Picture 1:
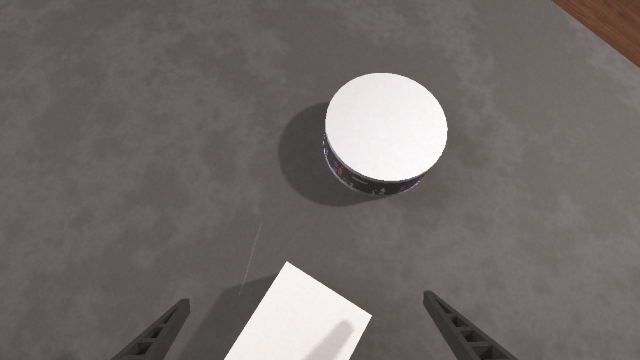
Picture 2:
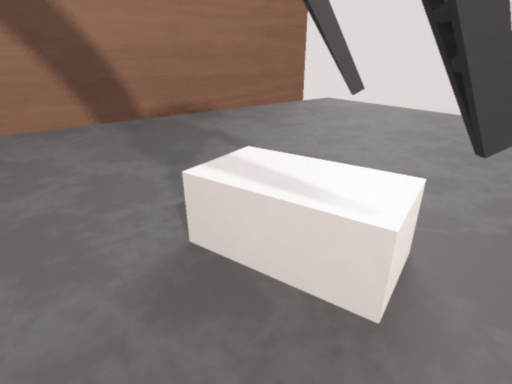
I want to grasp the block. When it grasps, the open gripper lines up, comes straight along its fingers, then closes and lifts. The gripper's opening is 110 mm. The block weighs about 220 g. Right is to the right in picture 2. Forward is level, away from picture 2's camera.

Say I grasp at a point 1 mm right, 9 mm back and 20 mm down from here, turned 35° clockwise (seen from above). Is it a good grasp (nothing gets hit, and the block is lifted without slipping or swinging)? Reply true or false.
false
